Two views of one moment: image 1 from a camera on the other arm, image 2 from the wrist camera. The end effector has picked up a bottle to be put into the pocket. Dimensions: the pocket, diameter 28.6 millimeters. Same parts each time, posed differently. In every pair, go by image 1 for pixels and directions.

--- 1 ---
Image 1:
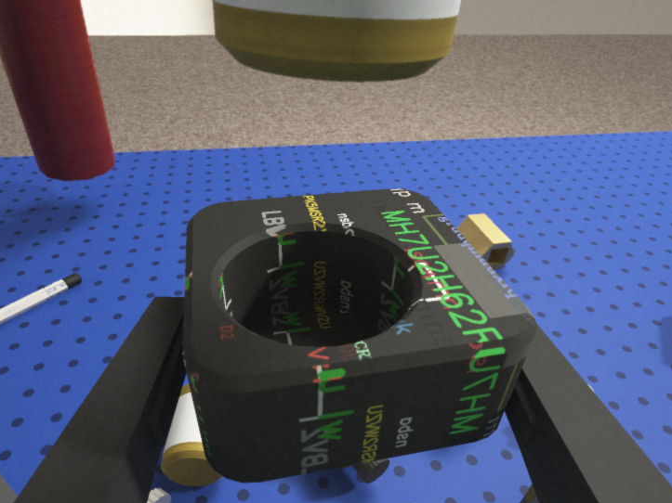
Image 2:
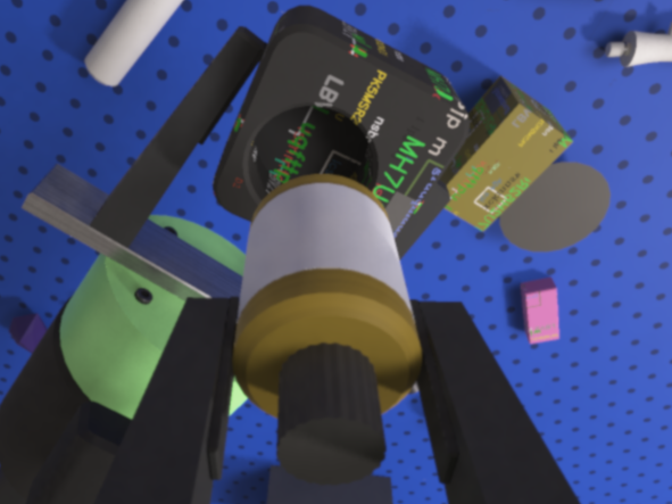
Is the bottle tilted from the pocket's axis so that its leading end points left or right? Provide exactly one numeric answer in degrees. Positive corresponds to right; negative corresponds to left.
-1.9
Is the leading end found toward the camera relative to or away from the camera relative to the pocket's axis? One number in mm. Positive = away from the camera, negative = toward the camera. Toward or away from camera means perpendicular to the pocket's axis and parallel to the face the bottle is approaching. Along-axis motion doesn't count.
2
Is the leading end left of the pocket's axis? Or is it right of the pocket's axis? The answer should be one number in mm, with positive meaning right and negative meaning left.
1
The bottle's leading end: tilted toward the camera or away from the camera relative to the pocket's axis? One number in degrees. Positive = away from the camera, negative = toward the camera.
-0.9
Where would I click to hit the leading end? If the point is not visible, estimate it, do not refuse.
(331, 60)
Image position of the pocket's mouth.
(316, 273)

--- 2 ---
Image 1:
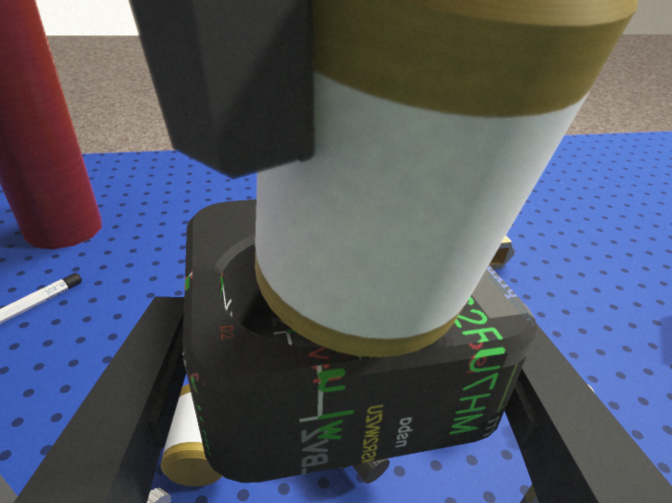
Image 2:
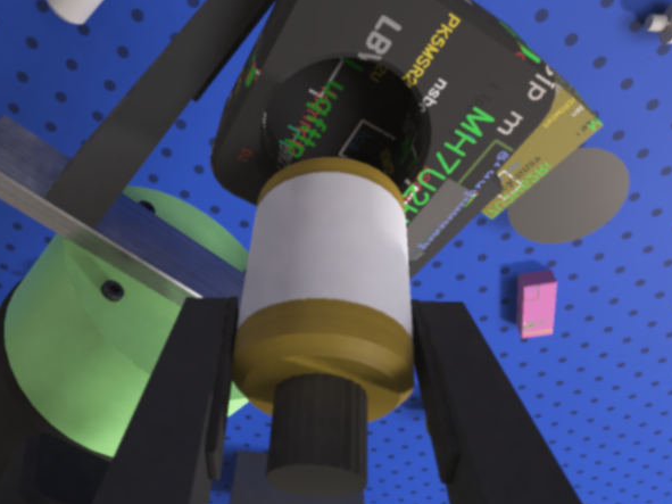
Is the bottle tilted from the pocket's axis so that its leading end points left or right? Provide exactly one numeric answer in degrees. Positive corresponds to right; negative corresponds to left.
-6.8
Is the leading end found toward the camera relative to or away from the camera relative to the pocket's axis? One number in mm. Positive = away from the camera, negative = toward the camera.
-8
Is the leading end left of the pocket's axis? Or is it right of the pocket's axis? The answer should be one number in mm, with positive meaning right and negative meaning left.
6
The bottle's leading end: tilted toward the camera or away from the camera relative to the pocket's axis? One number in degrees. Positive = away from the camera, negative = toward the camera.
11.7
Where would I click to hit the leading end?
(357, 278)
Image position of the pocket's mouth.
(316, 273)

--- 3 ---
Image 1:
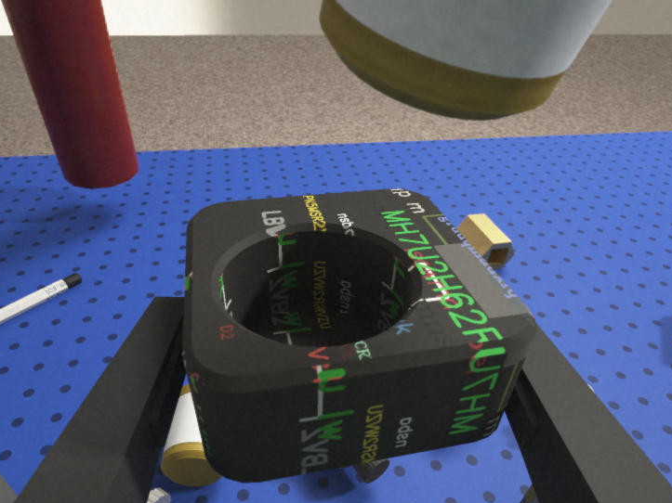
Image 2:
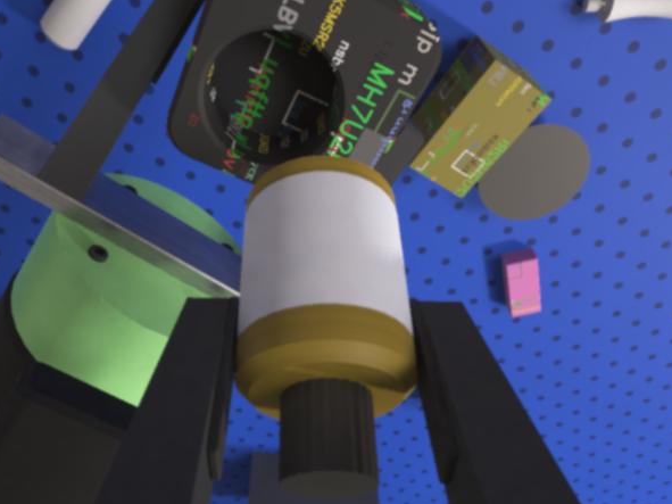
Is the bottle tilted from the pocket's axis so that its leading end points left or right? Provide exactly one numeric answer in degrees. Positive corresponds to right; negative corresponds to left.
-12.7
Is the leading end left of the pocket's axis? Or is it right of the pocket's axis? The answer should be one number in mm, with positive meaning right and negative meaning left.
12
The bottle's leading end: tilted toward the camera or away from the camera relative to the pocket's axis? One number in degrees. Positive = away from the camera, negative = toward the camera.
13.2
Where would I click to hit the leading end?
(429, 63)
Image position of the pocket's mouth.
(316, 273)

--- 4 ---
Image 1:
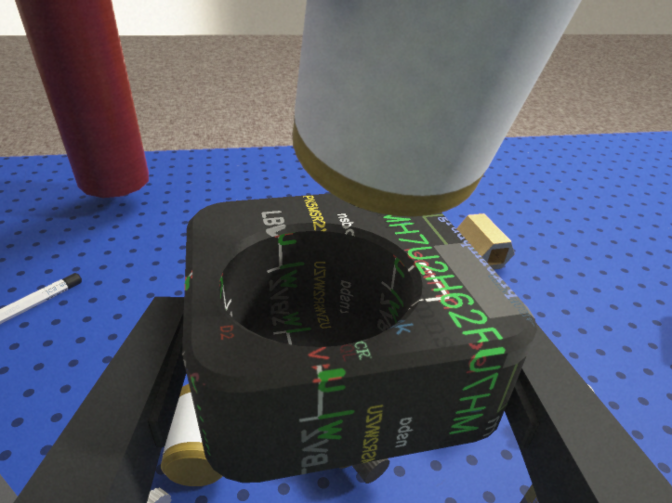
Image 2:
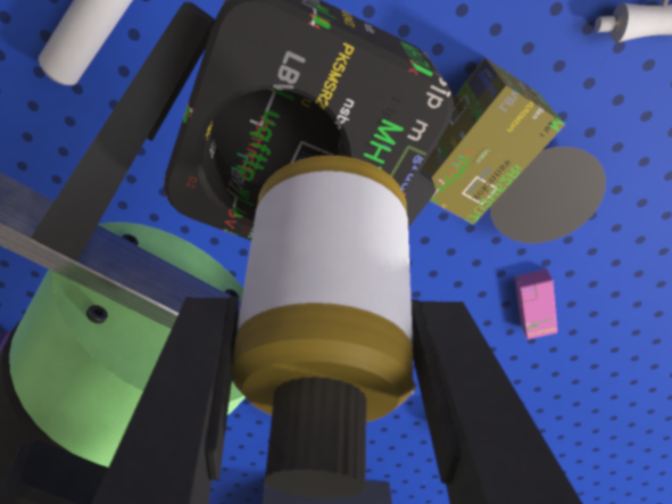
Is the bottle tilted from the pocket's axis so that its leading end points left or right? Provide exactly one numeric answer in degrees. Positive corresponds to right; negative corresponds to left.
-8.5
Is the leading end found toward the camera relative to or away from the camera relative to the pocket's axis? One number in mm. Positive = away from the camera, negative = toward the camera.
7
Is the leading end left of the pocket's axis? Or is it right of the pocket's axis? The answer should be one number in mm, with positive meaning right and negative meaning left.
8
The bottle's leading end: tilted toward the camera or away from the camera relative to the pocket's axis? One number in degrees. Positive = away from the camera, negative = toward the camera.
17.1
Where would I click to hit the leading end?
(383, 158)
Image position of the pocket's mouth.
(316, 273)

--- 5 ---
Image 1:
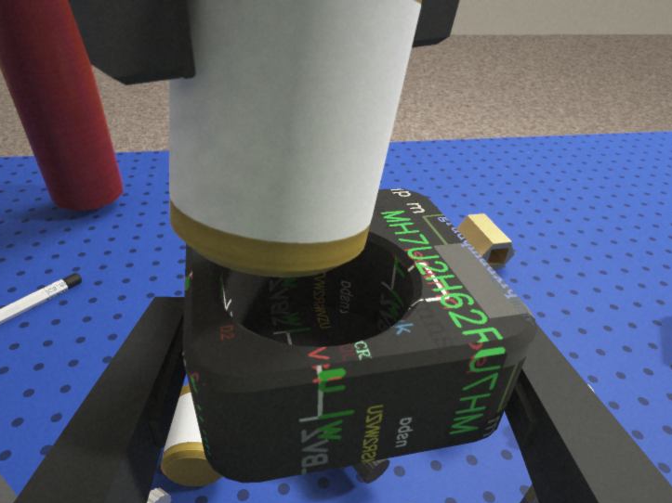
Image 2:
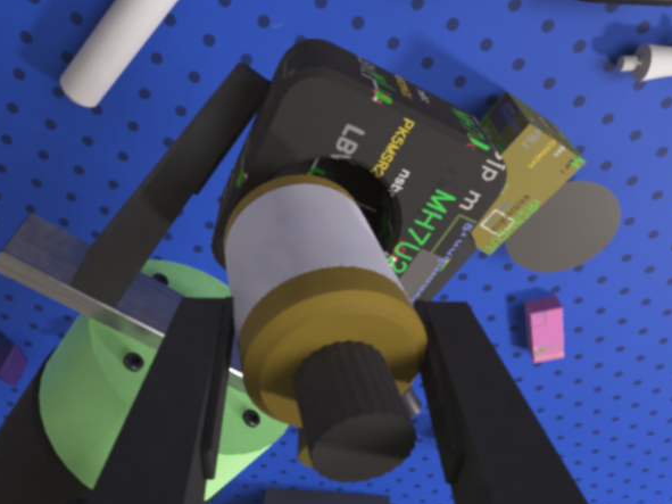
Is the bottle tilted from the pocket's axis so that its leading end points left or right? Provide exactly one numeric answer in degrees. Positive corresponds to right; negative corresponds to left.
-8.4
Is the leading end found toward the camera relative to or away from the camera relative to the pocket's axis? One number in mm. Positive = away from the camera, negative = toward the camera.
-1
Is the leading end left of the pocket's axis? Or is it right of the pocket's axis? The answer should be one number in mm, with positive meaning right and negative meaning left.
-7
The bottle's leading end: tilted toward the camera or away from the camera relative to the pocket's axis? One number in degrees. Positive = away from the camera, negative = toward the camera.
-6.1
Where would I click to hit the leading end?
(269, 236)
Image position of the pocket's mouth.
(316, 273)

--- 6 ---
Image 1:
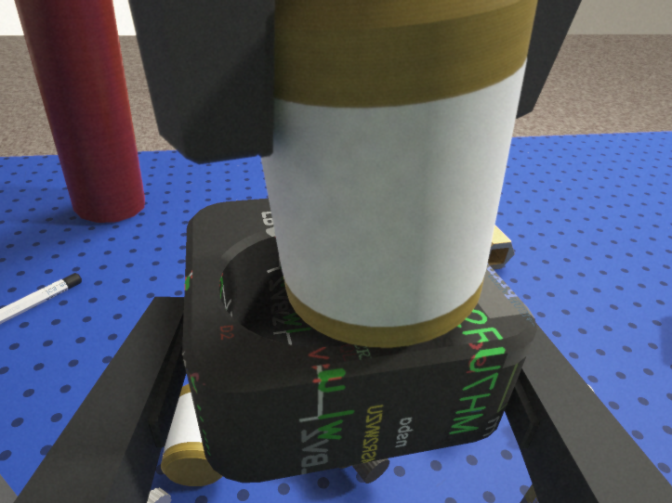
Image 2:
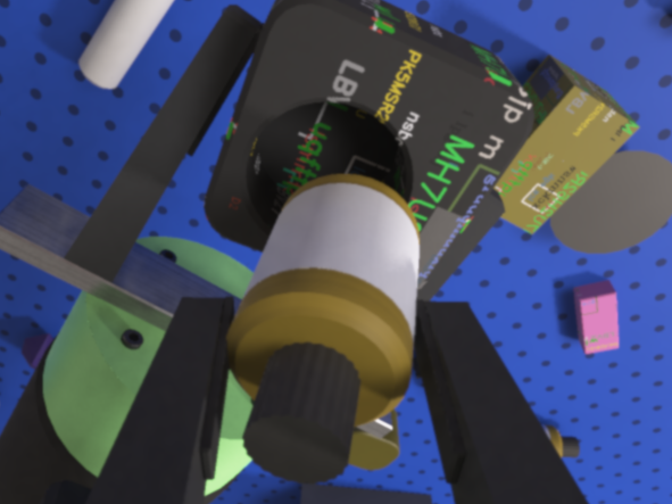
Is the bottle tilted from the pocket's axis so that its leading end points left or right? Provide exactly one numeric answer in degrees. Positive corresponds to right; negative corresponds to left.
5.8
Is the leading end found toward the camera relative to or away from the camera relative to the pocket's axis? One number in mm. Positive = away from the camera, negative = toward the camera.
-4
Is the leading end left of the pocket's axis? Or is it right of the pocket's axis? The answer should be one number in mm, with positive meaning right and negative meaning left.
9
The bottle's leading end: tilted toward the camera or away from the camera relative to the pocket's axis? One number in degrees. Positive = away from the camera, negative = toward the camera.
5.4
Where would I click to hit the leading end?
(381, 285)
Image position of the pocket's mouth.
(316, 273)
